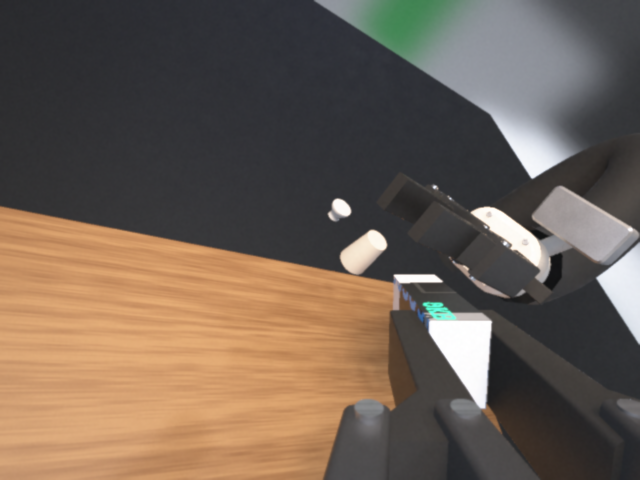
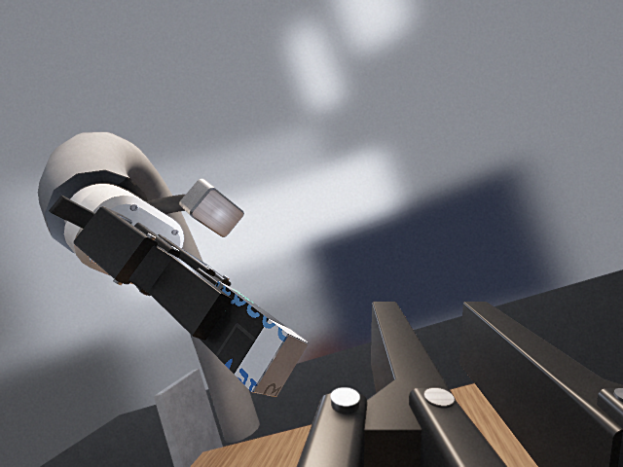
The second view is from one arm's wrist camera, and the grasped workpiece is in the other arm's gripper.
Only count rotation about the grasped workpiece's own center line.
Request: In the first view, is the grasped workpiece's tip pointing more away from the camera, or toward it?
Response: away
